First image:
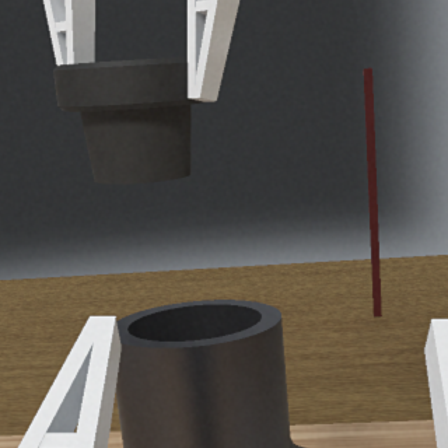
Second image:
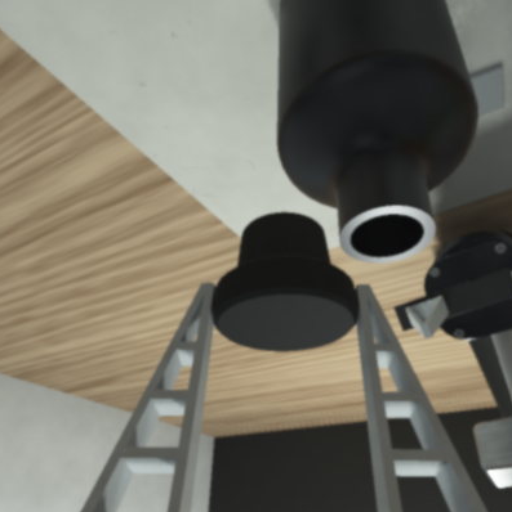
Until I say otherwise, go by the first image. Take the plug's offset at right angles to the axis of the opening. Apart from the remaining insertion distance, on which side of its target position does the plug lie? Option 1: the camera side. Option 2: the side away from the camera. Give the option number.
2

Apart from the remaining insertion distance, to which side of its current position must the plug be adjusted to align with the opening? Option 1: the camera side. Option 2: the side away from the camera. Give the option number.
1

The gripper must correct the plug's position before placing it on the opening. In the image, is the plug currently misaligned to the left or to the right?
To the left

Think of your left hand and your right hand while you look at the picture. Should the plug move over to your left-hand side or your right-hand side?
It should move over to the right-hand side.

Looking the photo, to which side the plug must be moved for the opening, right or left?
Right
